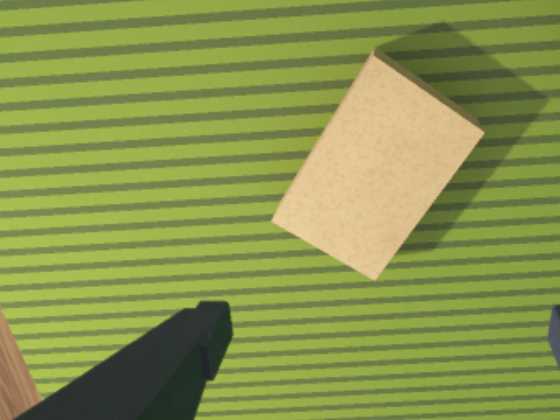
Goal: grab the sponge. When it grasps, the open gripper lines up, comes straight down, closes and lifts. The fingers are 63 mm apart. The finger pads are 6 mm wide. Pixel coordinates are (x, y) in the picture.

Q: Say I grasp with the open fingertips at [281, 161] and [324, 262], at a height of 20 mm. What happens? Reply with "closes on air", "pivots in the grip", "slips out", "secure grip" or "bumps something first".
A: slips out
